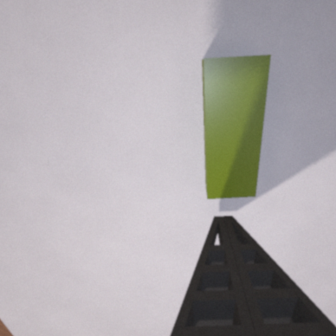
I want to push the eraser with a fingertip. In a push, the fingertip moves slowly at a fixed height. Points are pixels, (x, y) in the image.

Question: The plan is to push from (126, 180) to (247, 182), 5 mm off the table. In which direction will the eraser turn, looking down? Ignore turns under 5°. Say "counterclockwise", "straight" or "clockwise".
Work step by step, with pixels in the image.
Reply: In the image, it goes mostly right.
The center of mass is at (231, 134).
The push's line passes below the center of mass.
Pushing right, below the center of mass, turns it counterclockwise.
Answer: counterclockwise
